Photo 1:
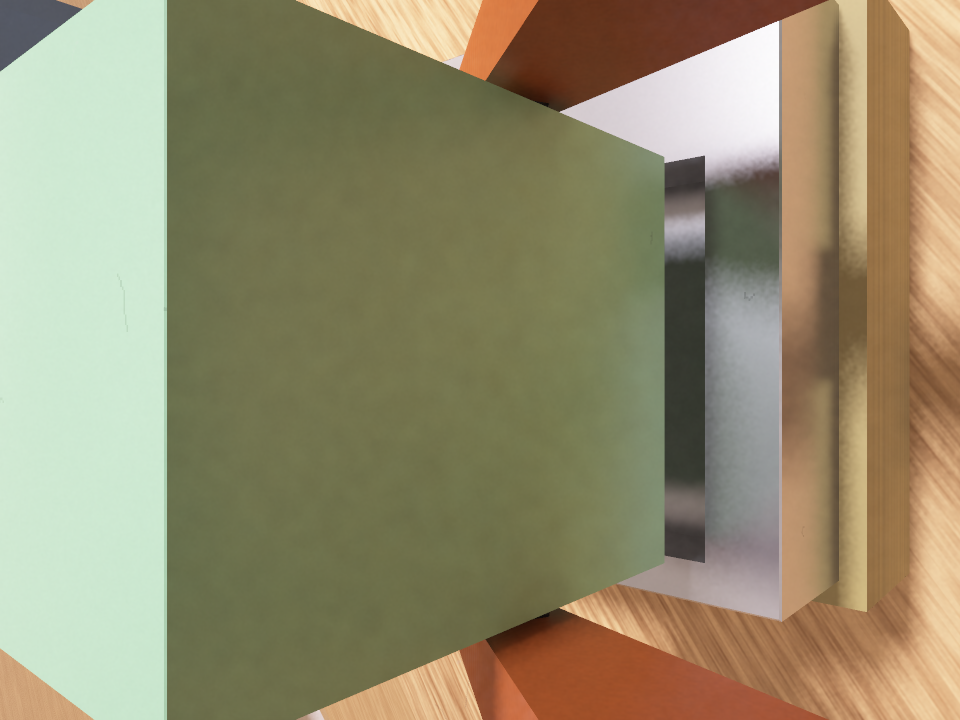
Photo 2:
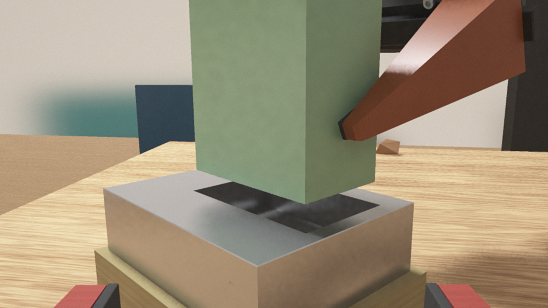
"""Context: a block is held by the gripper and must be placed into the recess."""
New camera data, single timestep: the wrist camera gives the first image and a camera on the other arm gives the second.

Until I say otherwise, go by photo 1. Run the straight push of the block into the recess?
Yes. It's lined up and straight, so slide it straight in.
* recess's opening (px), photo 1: (596, 359)
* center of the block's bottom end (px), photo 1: (564, 360)
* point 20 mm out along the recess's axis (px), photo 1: (523, 359)
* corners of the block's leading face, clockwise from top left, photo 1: (481, 192), (665, 157), (665, 562), (481, 527)
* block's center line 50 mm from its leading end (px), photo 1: (302, 360)
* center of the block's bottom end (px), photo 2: (280, 175)
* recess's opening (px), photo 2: (281, 197)
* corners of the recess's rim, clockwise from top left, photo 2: (193, 190), (265, 173), (380, 205), (306, 233)
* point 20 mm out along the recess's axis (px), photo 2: (281, 144)
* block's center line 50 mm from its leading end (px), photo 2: (279, 36)
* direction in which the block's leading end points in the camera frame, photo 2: [0.01, 0.98, 0.21]
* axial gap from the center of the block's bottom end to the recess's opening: 8.5 mm
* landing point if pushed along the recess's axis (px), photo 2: (280, 197)
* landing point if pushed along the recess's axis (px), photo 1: (593, 360)
